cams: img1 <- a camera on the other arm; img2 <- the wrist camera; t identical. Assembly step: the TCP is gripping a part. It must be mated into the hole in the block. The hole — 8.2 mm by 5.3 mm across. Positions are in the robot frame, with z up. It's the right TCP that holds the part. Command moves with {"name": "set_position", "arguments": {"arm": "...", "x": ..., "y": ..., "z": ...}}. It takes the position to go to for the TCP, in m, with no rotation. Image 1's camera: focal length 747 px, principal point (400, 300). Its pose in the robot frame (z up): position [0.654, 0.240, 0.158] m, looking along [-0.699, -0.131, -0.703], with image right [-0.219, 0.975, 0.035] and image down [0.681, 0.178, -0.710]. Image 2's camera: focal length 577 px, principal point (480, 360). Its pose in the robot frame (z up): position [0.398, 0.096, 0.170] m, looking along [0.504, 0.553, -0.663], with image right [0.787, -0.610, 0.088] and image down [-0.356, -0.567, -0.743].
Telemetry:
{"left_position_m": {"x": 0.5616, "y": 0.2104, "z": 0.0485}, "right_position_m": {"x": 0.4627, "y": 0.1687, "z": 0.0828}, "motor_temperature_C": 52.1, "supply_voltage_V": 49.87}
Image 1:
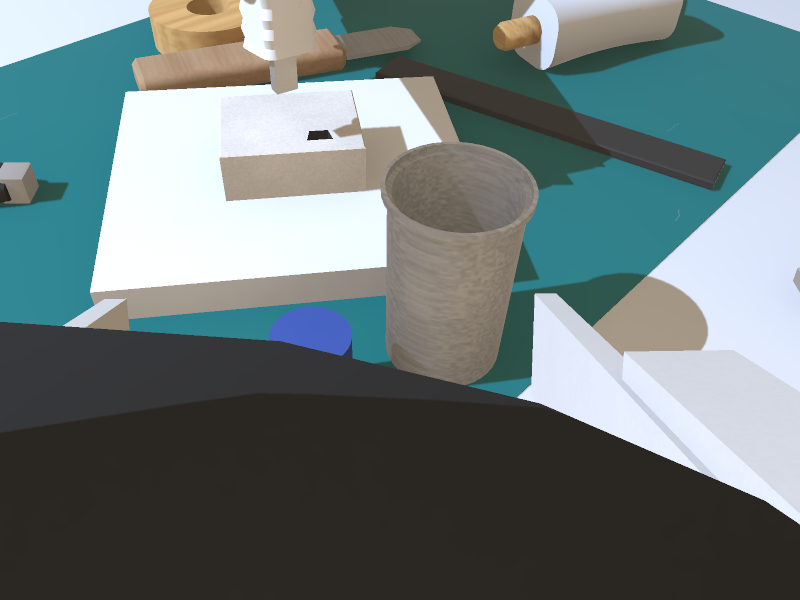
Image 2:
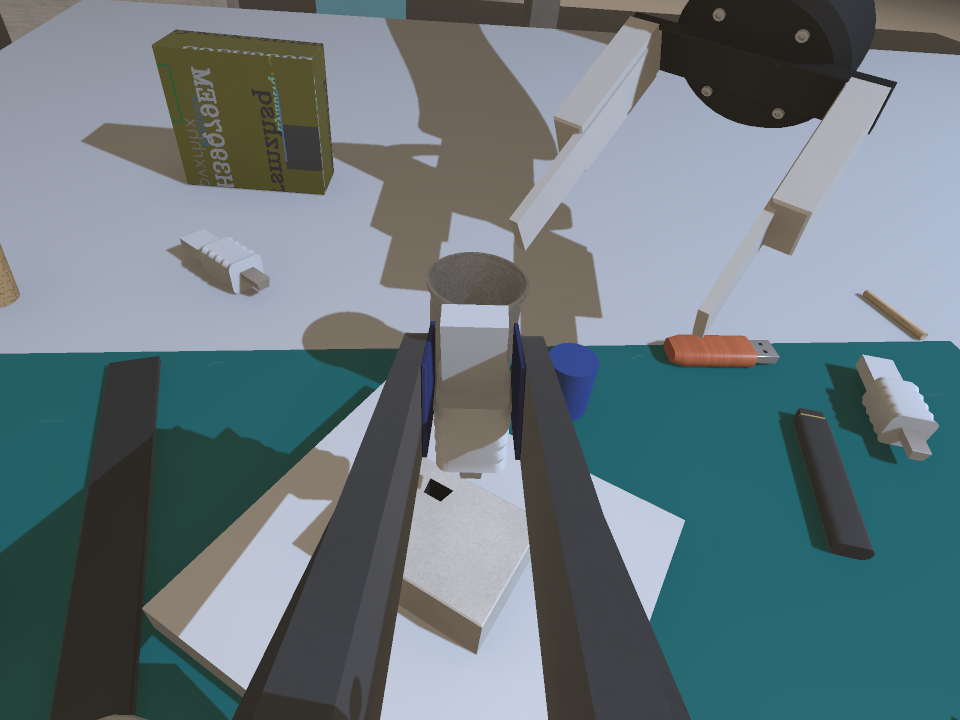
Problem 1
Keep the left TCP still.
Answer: {"name": "set_position", "arguments": {"arm": "left", "x": 0.5616, "y": 0.2104, "z": 0.0485}}
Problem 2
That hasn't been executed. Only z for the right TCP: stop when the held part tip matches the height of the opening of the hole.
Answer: {"name": "set_position", "arguments": {"arm": "right", "x": 0.4627, "y": 0.1687, "z": 0.0664}}
